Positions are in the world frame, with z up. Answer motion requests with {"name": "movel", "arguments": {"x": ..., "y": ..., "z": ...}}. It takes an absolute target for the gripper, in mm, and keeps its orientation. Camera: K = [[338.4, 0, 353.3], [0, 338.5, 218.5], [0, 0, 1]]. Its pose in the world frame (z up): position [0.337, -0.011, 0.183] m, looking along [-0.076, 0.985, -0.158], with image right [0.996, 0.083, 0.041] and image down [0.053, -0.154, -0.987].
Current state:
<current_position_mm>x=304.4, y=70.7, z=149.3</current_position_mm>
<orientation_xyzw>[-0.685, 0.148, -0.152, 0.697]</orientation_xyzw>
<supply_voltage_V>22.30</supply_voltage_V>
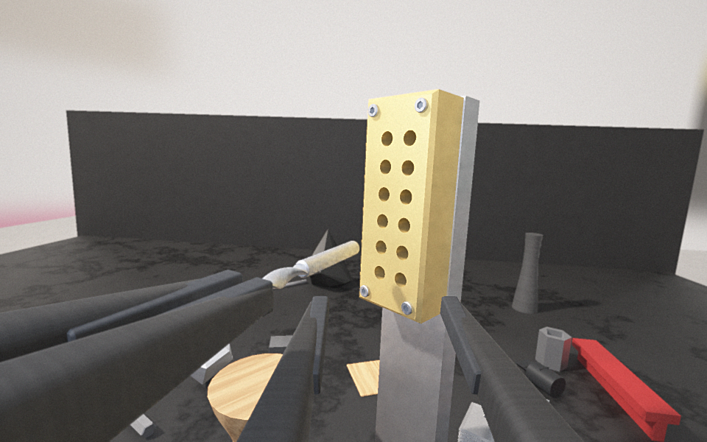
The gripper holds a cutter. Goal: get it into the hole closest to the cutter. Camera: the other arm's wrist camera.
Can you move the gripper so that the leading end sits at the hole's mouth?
{"name": "movel", "arguments": {"x": 315.4, "y": 80.6, "z": 147.6}}
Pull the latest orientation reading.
[-0.685, 0.148, -0.152, 0.697]
